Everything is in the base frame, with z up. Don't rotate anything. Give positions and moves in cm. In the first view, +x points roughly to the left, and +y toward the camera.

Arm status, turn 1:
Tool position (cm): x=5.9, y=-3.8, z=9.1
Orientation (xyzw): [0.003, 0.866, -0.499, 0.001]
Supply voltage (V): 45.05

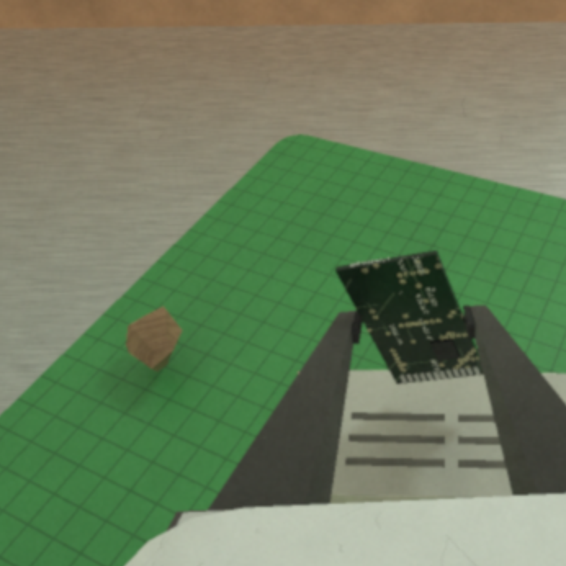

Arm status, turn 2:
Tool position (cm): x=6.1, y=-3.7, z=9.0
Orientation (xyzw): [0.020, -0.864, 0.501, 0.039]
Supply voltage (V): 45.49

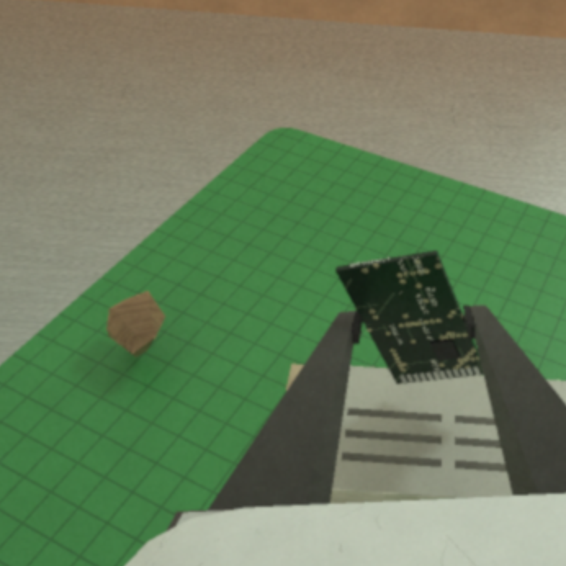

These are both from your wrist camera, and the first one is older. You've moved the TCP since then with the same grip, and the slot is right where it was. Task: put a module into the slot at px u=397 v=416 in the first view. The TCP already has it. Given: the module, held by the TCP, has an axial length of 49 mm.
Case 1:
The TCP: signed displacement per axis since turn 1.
x=0.2, y=0.1, z=-0.1
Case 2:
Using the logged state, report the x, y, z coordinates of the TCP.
x=6.1, y=-3.7, z=9.0
